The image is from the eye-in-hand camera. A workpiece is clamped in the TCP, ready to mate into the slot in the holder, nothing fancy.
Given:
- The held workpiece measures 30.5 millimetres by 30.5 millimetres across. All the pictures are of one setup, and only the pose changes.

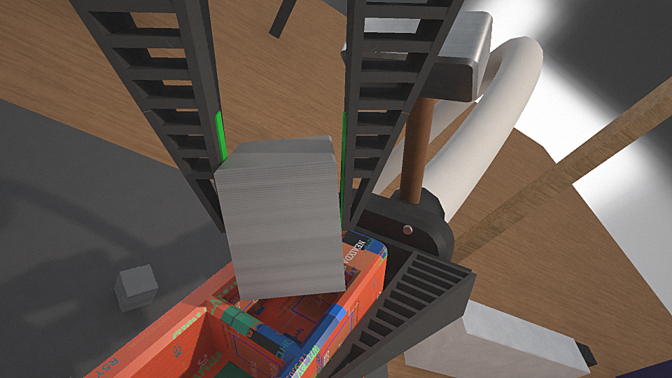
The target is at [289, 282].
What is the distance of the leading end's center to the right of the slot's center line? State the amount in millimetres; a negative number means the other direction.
+2

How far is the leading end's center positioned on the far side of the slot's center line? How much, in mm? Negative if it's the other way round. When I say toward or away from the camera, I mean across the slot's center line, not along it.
+1

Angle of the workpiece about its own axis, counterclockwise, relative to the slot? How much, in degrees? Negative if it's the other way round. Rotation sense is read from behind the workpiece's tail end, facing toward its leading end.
+35

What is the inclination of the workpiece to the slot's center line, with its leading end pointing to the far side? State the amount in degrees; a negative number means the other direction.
-10

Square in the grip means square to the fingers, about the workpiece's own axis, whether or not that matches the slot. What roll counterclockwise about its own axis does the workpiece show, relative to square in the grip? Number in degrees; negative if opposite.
0

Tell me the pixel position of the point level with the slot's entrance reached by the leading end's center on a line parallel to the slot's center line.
[297, 278]

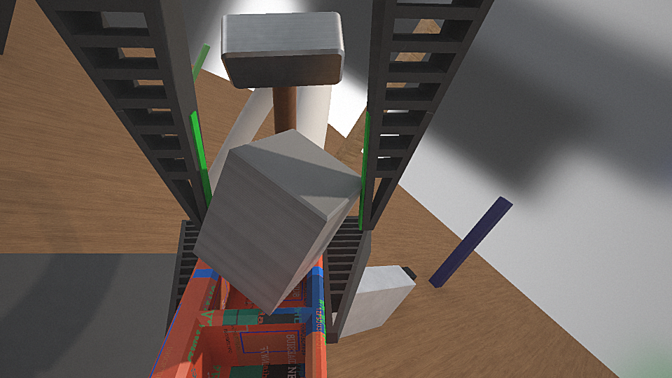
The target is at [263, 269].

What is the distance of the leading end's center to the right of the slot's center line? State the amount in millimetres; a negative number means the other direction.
-1

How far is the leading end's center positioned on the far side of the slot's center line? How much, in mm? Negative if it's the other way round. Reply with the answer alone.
-4

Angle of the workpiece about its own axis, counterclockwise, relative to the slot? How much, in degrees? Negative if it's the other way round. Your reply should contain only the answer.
-29

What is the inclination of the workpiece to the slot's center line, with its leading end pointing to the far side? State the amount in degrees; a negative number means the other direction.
+9

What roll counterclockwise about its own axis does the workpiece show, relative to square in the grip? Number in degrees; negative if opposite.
-30

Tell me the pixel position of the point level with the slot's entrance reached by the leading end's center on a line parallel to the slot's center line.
[261, 278]

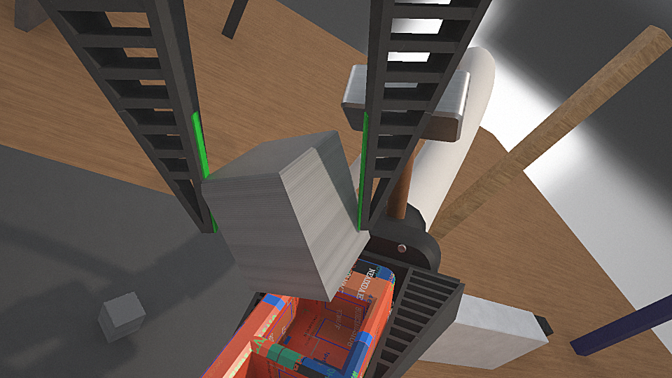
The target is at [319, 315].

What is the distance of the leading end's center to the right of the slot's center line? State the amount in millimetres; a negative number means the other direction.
-2

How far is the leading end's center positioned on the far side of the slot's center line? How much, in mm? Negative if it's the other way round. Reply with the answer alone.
-3

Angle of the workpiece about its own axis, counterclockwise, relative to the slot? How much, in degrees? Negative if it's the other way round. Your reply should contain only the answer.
-2

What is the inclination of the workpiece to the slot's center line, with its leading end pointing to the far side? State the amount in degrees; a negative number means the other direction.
-9

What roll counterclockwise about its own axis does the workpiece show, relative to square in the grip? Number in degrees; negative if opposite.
-31

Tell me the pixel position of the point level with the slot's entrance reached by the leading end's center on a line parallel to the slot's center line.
[314, 321]

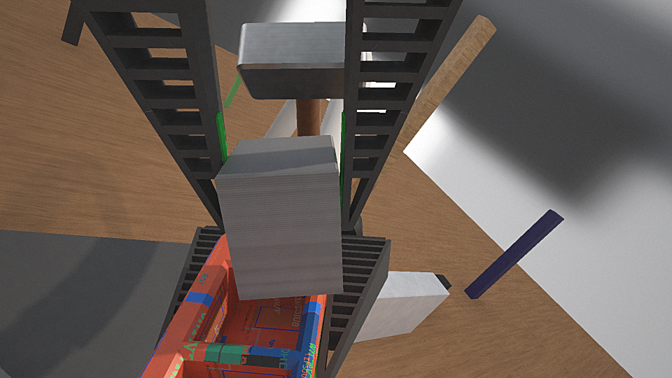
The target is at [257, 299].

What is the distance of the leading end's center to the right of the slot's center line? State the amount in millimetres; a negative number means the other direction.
+13

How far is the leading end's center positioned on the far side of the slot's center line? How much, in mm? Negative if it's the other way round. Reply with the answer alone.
+2

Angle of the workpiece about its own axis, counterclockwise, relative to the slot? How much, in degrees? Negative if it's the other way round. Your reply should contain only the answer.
+8

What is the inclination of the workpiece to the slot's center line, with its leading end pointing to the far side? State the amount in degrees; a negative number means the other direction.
-6

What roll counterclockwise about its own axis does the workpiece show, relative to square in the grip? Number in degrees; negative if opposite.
0

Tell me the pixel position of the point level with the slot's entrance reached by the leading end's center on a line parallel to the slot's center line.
[295, 288]

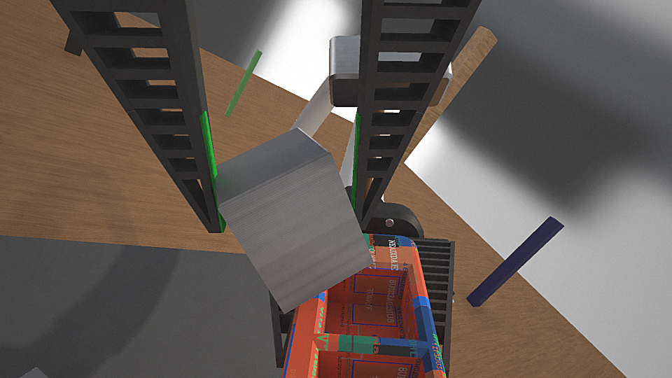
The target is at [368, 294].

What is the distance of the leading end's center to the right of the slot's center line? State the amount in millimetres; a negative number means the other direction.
-19

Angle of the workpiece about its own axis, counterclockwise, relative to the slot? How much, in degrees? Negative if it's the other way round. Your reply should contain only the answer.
+26

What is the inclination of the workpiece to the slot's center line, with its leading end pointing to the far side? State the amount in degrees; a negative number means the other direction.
+2

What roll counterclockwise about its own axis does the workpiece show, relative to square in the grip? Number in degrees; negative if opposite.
+18

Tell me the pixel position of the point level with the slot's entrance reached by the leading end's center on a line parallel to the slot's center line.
[315, 292]

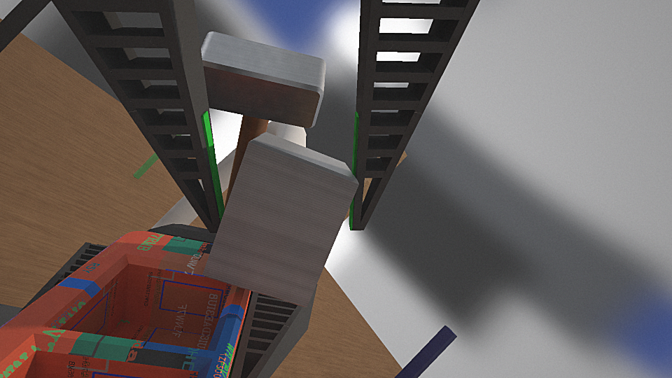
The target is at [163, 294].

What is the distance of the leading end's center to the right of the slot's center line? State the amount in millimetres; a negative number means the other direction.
+26

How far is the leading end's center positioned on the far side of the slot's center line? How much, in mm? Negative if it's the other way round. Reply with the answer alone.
+14

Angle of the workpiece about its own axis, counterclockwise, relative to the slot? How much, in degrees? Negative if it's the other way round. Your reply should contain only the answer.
-1

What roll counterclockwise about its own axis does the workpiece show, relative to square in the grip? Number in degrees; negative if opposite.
+1

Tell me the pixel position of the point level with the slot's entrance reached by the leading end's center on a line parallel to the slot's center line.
[259, 278]

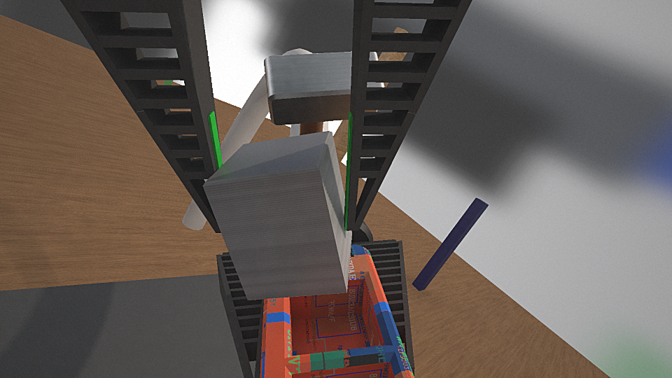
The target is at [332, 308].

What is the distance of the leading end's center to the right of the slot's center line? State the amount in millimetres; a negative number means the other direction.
-9

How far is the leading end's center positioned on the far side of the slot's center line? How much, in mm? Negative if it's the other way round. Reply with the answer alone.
-1

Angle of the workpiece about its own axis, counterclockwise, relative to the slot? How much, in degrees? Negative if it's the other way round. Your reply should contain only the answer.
-13

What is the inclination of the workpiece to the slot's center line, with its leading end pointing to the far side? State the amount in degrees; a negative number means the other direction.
-4

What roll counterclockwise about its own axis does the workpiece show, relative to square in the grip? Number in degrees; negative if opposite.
-9

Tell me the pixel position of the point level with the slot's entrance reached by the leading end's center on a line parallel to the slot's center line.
[307, 310]

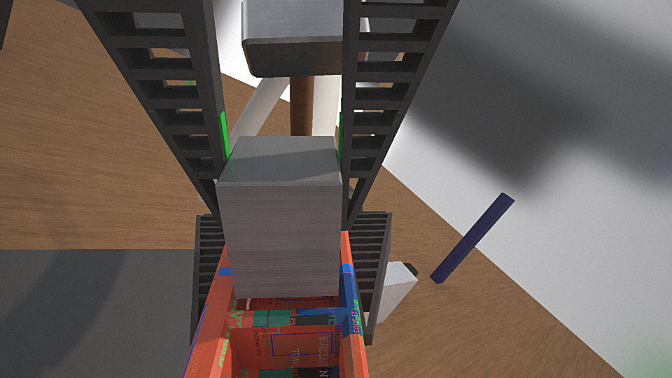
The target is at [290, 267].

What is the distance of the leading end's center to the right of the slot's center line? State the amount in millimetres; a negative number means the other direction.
0

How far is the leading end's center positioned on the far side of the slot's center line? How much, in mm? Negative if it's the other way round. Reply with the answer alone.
0

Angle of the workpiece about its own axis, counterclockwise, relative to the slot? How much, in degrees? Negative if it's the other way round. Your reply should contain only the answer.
0

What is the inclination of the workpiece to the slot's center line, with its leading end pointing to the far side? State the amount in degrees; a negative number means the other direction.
0

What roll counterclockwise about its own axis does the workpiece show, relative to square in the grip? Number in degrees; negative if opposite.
0

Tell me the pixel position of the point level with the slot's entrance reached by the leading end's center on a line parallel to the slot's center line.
[290, 267]
